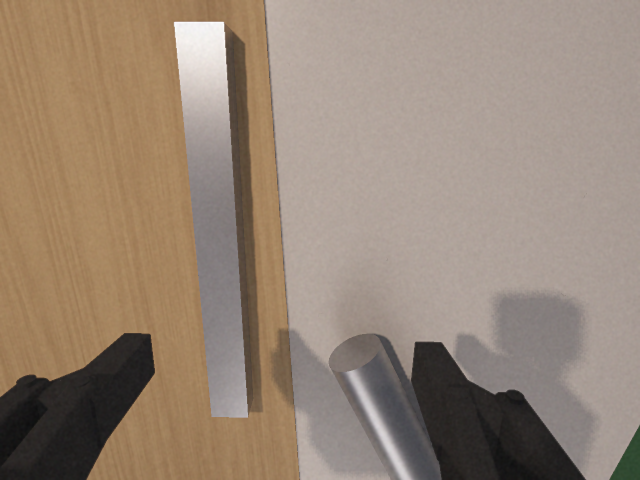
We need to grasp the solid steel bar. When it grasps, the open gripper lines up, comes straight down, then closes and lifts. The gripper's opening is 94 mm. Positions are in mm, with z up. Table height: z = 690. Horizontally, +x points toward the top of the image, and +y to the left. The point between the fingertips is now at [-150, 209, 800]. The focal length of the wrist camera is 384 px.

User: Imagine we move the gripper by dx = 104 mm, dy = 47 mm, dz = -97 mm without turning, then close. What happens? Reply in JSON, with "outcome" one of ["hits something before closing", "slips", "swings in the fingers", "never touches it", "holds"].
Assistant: {"outcome": "swings in the fingers"}

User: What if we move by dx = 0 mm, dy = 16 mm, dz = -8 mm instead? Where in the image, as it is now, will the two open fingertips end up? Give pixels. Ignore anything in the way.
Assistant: [122, 341] and [366, 348]

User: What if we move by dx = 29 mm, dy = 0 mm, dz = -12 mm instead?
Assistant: [157, 267] and [411, 274]
